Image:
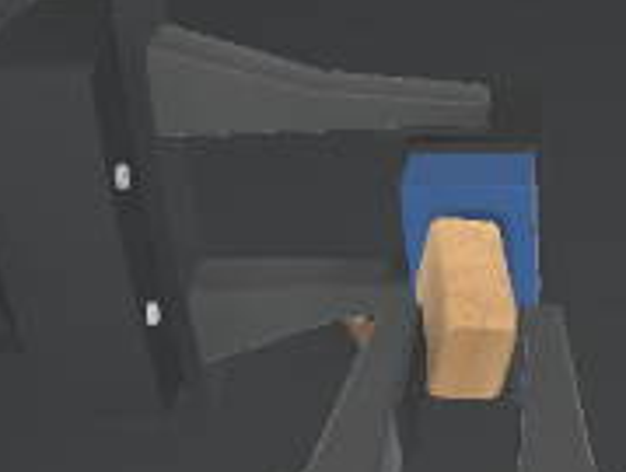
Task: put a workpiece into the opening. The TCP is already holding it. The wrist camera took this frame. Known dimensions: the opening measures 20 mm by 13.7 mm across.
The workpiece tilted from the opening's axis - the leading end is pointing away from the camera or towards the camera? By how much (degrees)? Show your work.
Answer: Leading end at (455, 256)
20 mm back along its center line: (469, 341)
If it were straight, that would be at (444, 324)
The difference has a component of 15.7 px away from the camera
At about 4.98 px/mm, that's 15.7 / 4.98 = 3.2 mm
Its rear end leans asin(3.2 / 20) = 9° that way, so its leading end points towards the camera
Final answer: towards, 9°

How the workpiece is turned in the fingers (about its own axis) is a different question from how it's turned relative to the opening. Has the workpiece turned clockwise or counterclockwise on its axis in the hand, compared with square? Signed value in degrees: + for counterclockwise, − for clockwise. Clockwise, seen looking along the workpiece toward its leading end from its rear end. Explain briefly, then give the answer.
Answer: Across its leading end, its midline runs from (426, 253) to (485, 258)
Square in the fingers, that would run from (425, 260) to (485, 252)
So it's rolled about 17° clockwise
Final answer: -17

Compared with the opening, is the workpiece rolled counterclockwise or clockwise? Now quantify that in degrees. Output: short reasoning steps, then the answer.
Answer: Across its leading end, its midline runs from (426, 253) to (485, 258)
Matched to the opening, that would run from (425, 260) to (485, 252)
So it's rolled about 16° clockwise
Final answer: clockwise, 16°

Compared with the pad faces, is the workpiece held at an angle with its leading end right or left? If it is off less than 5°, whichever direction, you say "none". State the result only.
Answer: left

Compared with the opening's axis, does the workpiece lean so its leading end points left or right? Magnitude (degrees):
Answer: left, 13°

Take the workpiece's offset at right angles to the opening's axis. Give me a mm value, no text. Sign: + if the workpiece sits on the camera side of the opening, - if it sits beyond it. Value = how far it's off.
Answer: 14.4

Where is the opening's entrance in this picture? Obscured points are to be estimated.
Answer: (470, 258)

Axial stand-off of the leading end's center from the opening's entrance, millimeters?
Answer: 22.5 mm

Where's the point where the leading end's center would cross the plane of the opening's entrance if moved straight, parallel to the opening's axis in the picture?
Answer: (467, 194)
